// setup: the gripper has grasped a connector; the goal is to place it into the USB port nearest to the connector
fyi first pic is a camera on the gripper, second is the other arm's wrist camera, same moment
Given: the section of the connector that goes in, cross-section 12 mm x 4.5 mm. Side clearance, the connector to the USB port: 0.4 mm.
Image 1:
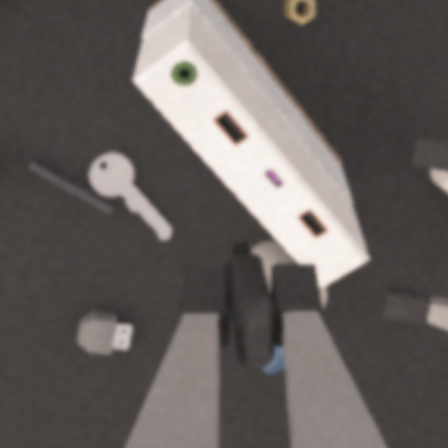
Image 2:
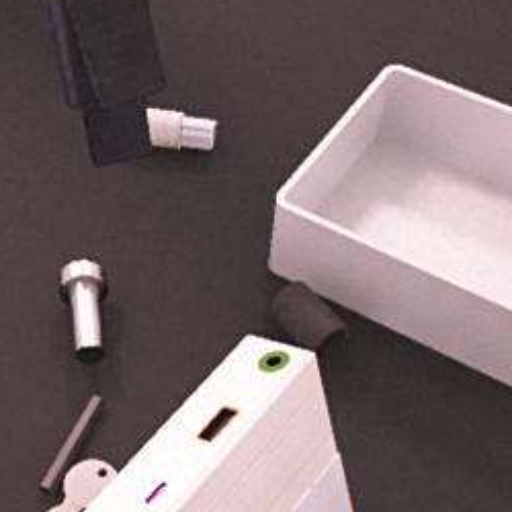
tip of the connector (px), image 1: x=241, y=262
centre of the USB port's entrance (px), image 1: x=231, y=128
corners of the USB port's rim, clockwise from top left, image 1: x=214, y=119, x=226, y=111, x=247, y=136, x=235, y=144
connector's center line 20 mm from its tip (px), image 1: x=249, y=301
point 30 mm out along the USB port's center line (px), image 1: x=234, y=172
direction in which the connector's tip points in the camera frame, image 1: [-0.16, -0.36, 0.92]
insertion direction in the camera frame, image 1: [-0.12, -0.53, 0.84]
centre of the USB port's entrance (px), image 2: x=217, y=424
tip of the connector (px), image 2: x=122, y=157
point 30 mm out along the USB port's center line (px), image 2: x=185, y=339
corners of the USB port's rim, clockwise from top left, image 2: x=223, y=406, x=238, y=411, x=210, y=443, x=195, y=437
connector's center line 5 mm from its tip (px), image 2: x=118, y=132
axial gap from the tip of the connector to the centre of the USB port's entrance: 77.0 mm
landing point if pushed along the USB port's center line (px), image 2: x=220, y=424
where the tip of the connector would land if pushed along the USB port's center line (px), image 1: x=232, y=126

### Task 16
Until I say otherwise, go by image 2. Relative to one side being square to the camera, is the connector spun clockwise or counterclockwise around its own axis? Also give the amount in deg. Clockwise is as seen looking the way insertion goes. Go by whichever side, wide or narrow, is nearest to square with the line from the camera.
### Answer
7° counterclockwise

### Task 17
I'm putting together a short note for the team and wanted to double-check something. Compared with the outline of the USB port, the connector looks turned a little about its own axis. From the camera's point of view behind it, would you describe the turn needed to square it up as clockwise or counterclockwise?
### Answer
Counterclockwise

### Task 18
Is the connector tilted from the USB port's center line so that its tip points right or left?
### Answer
left

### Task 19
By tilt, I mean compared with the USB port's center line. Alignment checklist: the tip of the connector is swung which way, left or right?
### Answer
left

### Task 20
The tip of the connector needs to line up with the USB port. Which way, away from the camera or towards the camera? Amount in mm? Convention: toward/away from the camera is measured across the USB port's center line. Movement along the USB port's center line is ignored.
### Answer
0.3 mm away

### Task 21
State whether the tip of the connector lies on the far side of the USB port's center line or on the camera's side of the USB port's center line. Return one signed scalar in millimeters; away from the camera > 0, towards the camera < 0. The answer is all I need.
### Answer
-0.3

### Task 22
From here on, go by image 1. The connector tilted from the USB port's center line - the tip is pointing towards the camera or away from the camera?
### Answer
away

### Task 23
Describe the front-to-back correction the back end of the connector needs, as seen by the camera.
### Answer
Leaning away from the camera

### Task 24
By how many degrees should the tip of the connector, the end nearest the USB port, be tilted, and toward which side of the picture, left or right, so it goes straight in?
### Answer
3° to the right

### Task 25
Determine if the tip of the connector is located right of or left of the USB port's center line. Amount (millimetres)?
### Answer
0.4 mm right
